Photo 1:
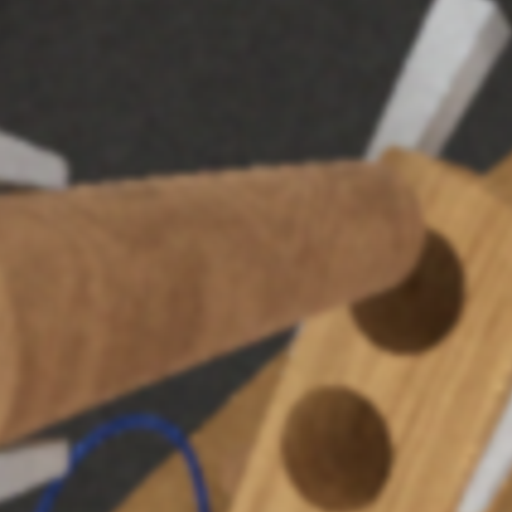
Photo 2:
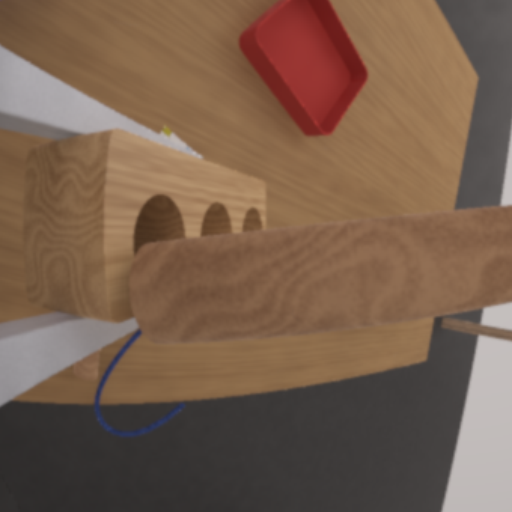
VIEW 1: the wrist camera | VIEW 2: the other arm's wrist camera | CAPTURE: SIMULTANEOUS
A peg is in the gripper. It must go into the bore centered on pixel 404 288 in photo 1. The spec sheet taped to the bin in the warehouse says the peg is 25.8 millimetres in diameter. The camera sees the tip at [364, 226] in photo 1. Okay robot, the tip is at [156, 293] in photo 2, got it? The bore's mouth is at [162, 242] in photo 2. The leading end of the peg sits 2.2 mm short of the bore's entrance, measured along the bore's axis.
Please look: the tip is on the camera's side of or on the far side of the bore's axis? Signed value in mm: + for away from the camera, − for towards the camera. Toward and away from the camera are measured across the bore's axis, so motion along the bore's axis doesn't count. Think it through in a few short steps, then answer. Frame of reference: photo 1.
Photo 1: tip at [364, 226], bore at [404, 288]
Photo 2: tip at [156, 293], bore at [162, 242]
Let g be the gap along the axis, d the offset away from photo 1's camera, and s the offset downward in photo 1
s ≈ -11.0 mm
In photo 1 it looks 8.8 mm out along the axis: 0.39 g + 0.92 d + 0.06 s = 8.8
In photo 2 it looks -2.1 mm out along the axis: 0.8 g + 0.24 d + 0.55 s = -2.1
Solving: g = 2.1 mm, d = 9.4 mm
Answer: 9.4
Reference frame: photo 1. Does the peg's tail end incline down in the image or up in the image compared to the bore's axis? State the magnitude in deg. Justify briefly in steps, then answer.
Tip at [364, 226]
50 mm back along its center line: [245, 254]
If it were straight, that would be at [234, 204]
The difference has a component of 48.8 px down in the image
At about 6.52 px/mm, that's 48.8 / 6.52 = 7.5 mm
Its tail end leans asin(7.5 / 50) = 9° that way, so its tip points up in the image
Answer: 9° down
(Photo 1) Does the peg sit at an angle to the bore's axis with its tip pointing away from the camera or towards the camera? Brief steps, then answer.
Tip at [364, 226]
50 mm back along its center line: [245, 254]
If it were straight, that would be at [234, 204]
The difference has a component of 13.9 px towards the camera
At about 5.2 px/mm, that's 13.9 / 5.2 = 2.7 mm
Its tail end leans asin(2.7 / 50) = 3° that way, so its tip points away from the camera
Answer: Away
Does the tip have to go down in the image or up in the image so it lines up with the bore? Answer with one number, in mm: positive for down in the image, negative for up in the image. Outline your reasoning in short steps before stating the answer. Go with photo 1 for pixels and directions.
Tip at [364, 226], bore at [404, 288]
Gap along the axis ≈ 2.2 mm
Pushed straight in, it lands at [369, 227]
Its miss has a component of 56.6 px up in the image
Scale that way ≈ 5.15 px/mm
Offset = 56.6 / 5.15 = 11.0 mm
Answer: 11.0
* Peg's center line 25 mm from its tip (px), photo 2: [239, 286]
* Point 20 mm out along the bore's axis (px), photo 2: [221, 243]
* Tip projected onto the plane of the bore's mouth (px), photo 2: [150, 292]
